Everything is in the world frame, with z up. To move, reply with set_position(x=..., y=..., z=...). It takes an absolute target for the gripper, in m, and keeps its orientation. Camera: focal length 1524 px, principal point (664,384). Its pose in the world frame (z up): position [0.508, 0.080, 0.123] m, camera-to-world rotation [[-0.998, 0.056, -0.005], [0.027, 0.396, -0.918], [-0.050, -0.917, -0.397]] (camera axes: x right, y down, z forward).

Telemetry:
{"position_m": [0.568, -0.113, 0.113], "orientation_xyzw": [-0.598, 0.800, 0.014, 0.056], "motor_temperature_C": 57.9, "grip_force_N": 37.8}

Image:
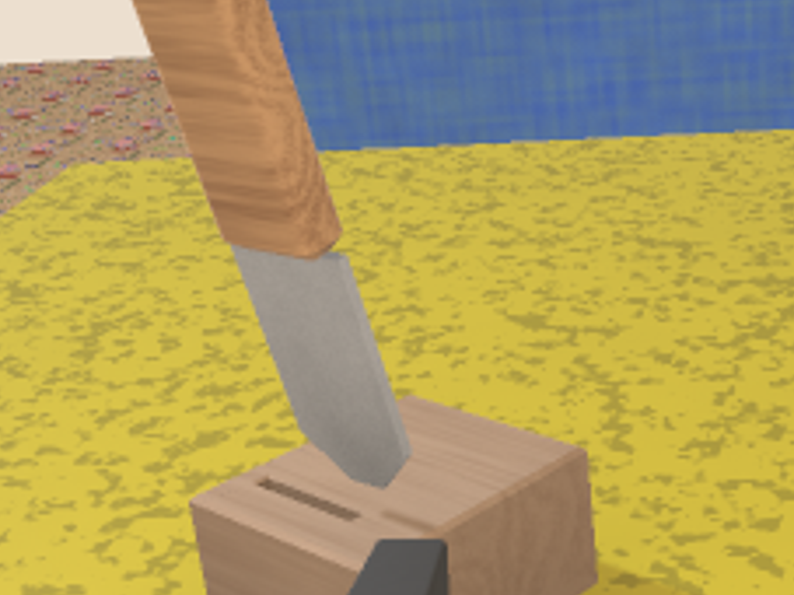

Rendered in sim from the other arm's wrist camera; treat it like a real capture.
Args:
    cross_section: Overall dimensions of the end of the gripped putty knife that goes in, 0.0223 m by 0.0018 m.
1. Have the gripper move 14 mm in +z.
set_position(x=0.568, y=-0.113, z=0.127)
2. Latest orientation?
[-0.598, 0.800, 0.014, 0.056]
